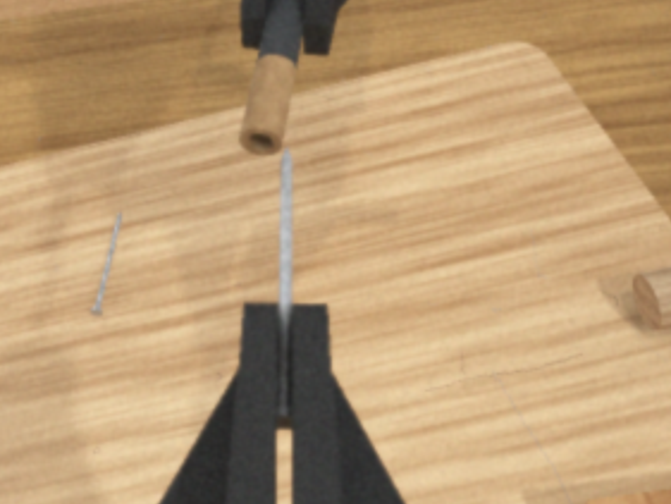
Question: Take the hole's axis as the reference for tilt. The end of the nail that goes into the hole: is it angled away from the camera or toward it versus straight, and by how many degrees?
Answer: Away from the camera, 5°
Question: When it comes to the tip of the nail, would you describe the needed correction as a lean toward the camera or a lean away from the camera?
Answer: Toward
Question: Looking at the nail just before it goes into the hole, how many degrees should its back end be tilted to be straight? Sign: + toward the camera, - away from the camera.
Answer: -5°
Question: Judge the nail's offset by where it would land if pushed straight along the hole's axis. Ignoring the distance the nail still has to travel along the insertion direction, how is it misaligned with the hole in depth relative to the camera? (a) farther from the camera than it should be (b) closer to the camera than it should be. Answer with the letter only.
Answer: b
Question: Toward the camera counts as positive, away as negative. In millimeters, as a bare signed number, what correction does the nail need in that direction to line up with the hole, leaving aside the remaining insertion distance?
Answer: -2.9
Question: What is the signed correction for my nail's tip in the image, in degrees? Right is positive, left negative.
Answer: 7°
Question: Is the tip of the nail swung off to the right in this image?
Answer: No.
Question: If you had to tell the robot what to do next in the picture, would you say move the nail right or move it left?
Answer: I'd say move it left.
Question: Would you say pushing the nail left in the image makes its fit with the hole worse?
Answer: No
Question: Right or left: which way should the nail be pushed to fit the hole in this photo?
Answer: It should be pushed to the left.
